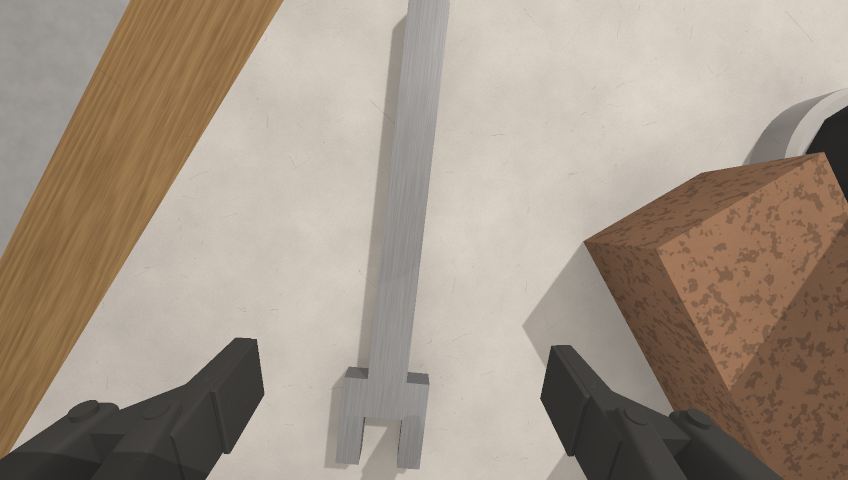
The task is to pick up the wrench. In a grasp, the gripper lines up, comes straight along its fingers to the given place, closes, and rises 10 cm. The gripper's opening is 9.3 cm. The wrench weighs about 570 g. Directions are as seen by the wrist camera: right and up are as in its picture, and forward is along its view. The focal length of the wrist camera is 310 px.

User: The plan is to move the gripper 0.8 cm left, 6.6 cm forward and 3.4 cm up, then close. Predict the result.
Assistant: It's held firmly, and lifts cleanly.

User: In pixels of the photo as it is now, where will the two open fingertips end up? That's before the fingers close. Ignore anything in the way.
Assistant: (311, 253) and (483, 259)

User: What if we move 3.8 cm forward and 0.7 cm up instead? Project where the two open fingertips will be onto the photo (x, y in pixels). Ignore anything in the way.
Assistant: (306, 316) and (512, 321)

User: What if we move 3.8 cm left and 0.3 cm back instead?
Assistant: (136, 370) and (432, 376)

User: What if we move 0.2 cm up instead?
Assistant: (261, 361) and (544, 367)

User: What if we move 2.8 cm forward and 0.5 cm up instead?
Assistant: (296, 327) and (519, 333)

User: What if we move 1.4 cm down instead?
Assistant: (261, 409) and (544, 413)

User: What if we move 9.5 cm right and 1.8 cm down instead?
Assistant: (557, 422) and (829, 425)

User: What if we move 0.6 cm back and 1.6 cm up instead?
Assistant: (252, 322) and (551, 329)

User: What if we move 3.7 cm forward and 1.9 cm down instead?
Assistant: (305, 376) and (513, 380)
